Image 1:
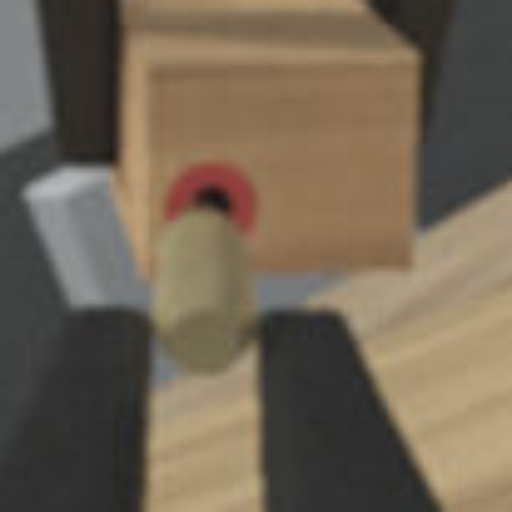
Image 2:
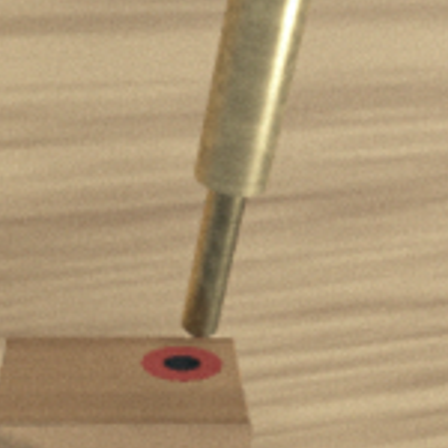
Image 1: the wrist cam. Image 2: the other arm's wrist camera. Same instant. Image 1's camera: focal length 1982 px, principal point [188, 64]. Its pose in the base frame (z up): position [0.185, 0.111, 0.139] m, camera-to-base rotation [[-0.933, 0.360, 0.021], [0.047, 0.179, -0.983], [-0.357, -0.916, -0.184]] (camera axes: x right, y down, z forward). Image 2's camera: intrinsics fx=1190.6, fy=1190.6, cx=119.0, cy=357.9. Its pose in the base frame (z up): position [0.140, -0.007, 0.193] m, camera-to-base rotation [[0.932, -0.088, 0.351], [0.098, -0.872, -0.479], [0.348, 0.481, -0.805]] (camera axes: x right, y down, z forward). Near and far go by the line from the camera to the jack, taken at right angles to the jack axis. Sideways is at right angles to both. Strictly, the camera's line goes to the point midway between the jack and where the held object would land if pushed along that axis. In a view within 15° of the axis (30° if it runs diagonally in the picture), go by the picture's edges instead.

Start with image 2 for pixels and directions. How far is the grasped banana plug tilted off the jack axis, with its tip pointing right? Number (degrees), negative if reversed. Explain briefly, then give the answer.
Tip at [197, 331]
30 mm back along its center line: [255, 62]
If it were straight, that would be at [207, 45]
The difference has a component of 47.6 px right
At about 10.65 px/mm, that's 47.6 / 10.65 = 4.5 mm
Its rear end leans asin(4.5 / 30) = 9° that way, so its tip points left
So: -9
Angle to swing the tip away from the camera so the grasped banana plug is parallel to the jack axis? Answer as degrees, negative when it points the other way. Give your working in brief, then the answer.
If it were straight, the grasped banana plug would be seen about 66° from end-on
It's seen about 58° from end-on
Its rear end leans 66 - 58 = 8° towards the camera, so its tip points away from the camera
So: -8
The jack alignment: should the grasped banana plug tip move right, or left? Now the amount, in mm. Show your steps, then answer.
Tip at [197, 331], jack at [181, 363]
Gap along the axis ≈ 3.8 mm
Pushed straight in, it lands at [196, 363]
Its miss has a component of 14.8 px right
Scale that way ≈ 9.27 px/mm
Offset = 14.8 / 9.27 = 1.6 mm
So: left, 1.6 mm
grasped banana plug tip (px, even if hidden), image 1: [200, 219]
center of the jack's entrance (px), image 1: [211, 206]
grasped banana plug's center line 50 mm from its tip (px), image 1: [206, 341]
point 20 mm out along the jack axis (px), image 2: [186, 184]
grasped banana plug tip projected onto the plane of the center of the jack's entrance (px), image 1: [194, 207]
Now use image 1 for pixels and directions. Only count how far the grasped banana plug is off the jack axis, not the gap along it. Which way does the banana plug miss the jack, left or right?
left
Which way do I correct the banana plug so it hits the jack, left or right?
right
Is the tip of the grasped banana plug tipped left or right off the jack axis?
right
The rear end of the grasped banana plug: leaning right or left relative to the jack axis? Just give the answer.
left
